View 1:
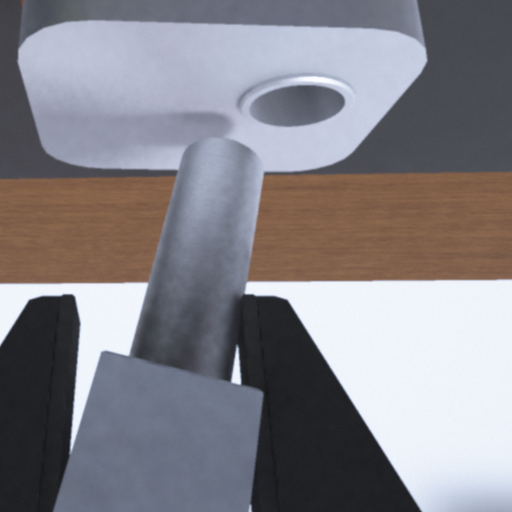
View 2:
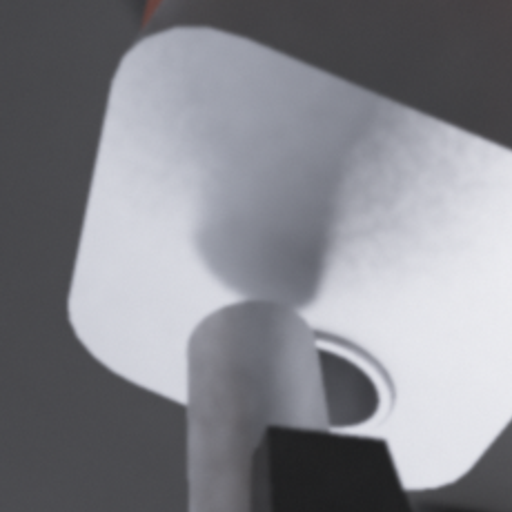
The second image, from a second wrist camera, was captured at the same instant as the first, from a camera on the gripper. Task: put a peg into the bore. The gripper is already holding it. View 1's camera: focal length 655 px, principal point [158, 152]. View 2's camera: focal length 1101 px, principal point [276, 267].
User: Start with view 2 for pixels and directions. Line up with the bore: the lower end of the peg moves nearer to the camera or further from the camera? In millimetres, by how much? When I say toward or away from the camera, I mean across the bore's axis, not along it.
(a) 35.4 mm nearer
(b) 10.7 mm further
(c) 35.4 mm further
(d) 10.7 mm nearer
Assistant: b
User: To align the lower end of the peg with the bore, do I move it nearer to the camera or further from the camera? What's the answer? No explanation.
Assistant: Further
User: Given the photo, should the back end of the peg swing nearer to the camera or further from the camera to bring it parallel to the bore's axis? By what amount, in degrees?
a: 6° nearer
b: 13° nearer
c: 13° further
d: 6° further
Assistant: c
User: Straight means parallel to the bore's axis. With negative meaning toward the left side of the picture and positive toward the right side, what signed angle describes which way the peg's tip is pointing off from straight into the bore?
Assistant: -19°
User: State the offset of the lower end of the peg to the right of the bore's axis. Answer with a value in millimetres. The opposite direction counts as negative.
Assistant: -8.9
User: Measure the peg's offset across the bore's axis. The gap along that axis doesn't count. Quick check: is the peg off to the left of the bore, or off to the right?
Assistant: It's off to the left.
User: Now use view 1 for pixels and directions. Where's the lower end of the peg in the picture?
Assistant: [223, 158]
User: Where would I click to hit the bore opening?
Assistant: [296, 107]
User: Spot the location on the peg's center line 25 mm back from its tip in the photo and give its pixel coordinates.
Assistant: [196, 288]
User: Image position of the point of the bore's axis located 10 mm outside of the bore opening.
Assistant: [301, 167]
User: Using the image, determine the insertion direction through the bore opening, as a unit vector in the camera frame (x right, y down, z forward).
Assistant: [0.00, -0.92, 0.38]
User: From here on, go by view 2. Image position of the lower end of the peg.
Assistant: [250, 338]
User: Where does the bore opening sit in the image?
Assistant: [318, 388]
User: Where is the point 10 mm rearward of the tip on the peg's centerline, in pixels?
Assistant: [256, 406]
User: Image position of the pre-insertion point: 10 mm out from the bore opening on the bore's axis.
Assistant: [293, 457]
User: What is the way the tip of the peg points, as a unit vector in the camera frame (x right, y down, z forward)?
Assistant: [-0.08, -0.61, 0.78]
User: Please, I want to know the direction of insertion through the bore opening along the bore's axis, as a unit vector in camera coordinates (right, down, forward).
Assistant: [0.29, -0.69, 0.66]
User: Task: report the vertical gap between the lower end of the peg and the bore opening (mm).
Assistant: 5.0
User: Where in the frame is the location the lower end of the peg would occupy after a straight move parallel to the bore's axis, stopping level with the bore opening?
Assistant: [264, 304]
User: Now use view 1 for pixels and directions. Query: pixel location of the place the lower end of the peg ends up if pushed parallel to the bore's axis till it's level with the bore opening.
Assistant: [222, 130]
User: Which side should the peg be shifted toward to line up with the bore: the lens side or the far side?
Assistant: the lens side
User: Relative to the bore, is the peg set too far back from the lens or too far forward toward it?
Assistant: Too far back from the lens, 7.0 mm.
